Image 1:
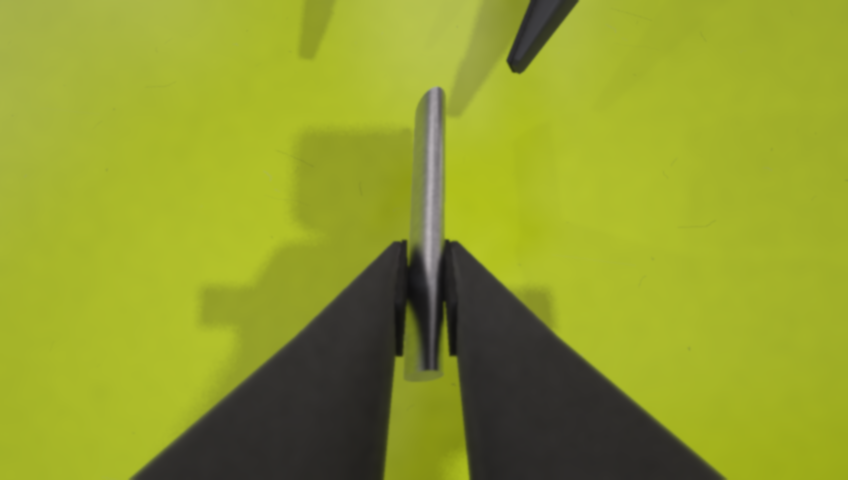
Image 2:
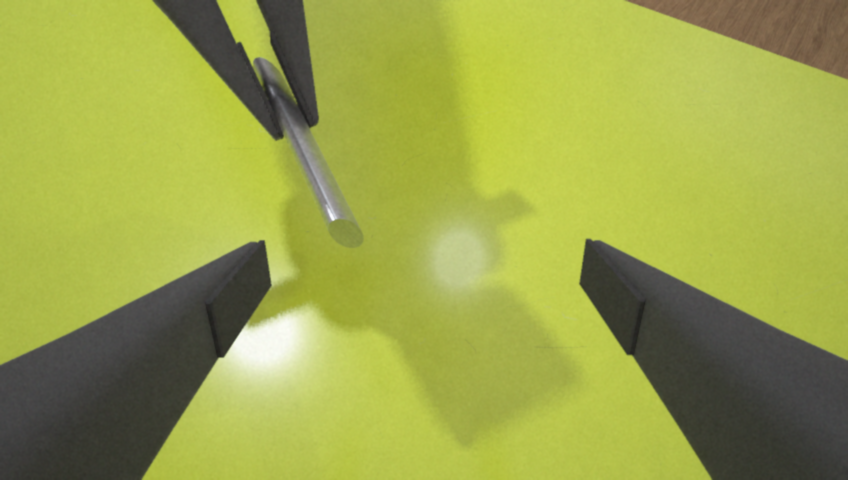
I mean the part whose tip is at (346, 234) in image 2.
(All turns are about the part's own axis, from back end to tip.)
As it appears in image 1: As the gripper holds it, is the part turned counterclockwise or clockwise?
clockwise
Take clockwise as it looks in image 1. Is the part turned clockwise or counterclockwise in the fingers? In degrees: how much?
clockwise, 15.4°
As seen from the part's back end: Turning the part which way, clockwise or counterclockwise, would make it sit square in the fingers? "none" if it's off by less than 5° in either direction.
counterclockwise
